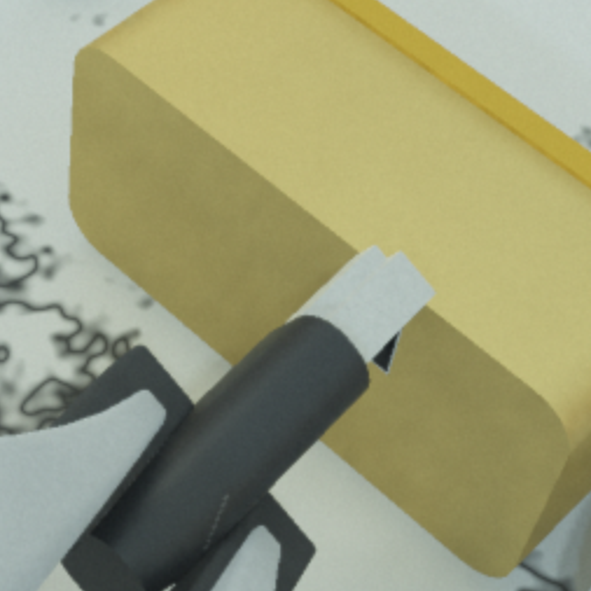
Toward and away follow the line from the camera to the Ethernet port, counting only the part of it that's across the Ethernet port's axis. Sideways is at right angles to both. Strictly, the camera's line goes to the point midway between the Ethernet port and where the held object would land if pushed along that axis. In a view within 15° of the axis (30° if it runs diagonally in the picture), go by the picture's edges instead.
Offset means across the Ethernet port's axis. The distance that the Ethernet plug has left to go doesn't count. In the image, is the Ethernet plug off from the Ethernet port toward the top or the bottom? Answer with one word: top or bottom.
top
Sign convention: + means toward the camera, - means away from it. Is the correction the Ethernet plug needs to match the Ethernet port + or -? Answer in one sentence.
The correction is -.
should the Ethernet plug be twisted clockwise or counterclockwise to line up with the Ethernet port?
counterclockwise
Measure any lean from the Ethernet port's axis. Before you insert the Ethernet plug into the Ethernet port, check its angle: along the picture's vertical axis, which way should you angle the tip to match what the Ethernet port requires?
Down
